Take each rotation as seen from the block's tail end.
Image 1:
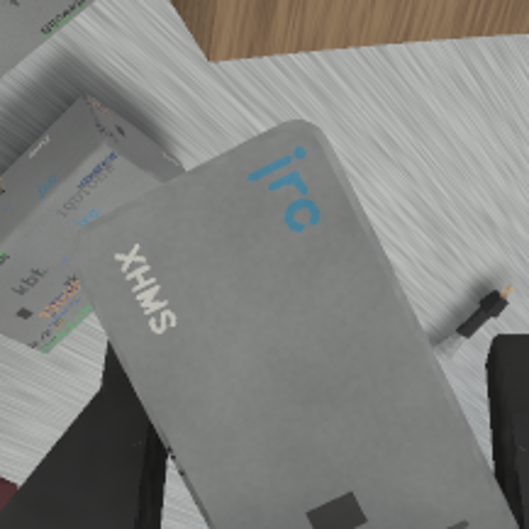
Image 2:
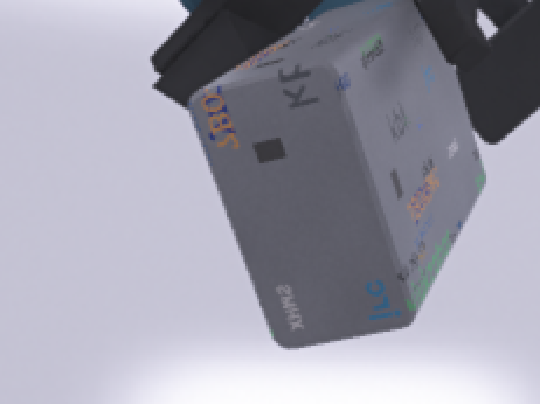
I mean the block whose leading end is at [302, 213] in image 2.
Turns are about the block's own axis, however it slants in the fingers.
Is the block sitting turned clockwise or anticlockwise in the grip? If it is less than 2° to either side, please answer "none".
Anticlockwise

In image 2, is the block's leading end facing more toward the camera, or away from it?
Toward

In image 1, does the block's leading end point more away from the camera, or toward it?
Away
